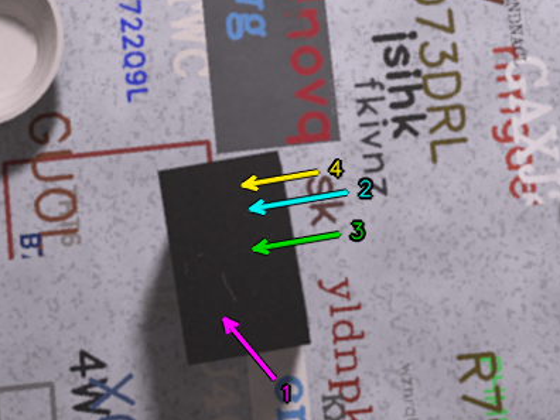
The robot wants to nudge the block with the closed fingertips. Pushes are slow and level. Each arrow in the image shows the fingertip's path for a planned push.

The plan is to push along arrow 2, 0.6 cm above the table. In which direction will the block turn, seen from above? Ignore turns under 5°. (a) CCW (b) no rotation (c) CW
a

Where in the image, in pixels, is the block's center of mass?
[240, 252]

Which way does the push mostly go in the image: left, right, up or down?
left

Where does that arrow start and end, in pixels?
From [345, 192] to [251, 208]
